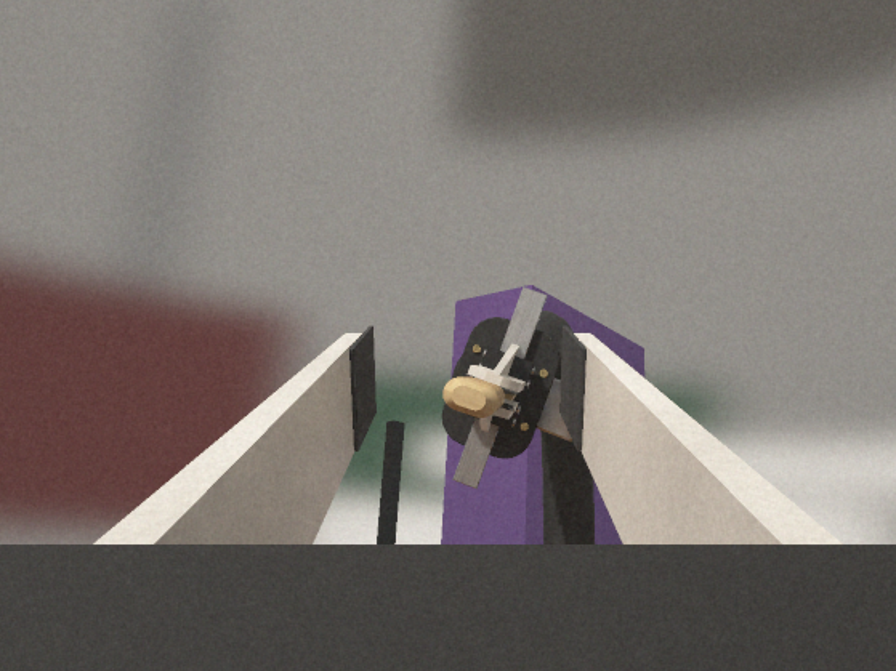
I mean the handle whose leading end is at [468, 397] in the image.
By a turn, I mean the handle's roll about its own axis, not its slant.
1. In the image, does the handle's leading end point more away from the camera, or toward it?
toward

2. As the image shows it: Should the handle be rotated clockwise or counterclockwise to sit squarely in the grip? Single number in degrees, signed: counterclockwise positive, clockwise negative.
-2
